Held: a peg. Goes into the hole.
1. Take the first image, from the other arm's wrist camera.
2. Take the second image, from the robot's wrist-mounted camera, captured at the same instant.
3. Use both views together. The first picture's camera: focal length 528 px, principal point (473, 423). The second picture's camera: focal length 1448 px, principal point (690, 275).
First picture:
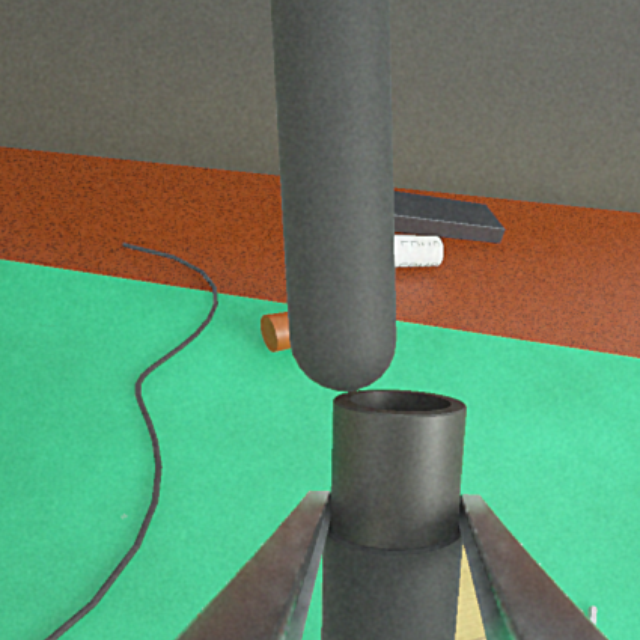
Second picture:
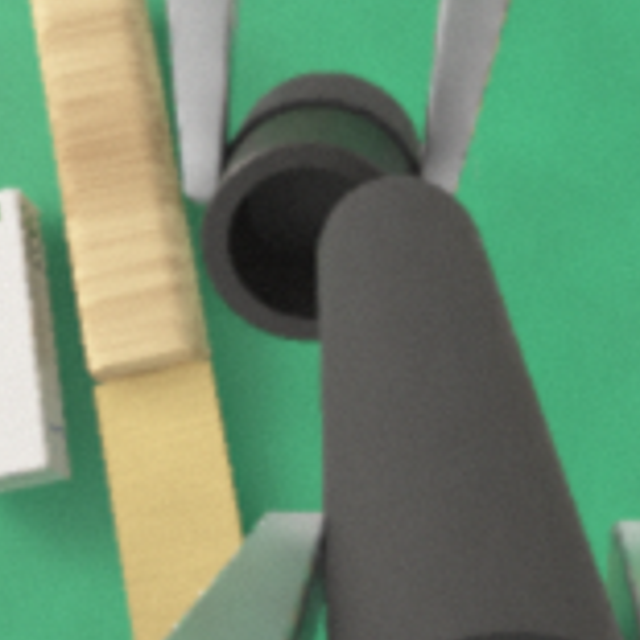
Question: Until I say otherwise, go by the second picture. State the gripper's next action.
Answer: Tilt the peg's tail end 3.2 deg to the left and 4.1 deg toward the top of the picture, pivoting on its leading end. Move the peg 12 mm to the left and 2 mm toward the bottom of the picture. Then push it straight in.
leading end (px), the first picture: (346, 390)
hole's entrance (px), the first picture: (401, 400)
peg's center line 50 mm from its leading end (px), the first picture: (335, 119)
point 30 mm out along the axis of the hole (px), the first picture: (408, 251)
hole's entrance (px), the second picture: (309, 244)
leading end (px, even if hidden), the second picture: (397, 232)
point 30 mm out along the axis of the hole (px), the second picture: (293, 310)
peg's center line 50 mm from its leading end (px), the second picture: (425, 384)
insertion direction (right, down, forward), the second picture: [-0.19, -0.27, 0.94]
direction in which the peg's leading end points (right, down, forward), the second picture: [-0.24, -0.34, 0.91]
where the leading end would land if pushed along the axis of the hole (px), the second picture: (397, 228)
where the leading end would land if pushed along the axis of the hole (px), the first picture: (345, 401)
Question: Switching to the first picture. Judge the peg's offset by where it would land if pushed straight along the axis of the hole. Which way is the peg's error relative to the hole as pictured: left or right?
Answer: Left
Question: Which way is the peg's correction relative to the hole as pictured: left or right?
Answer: Right
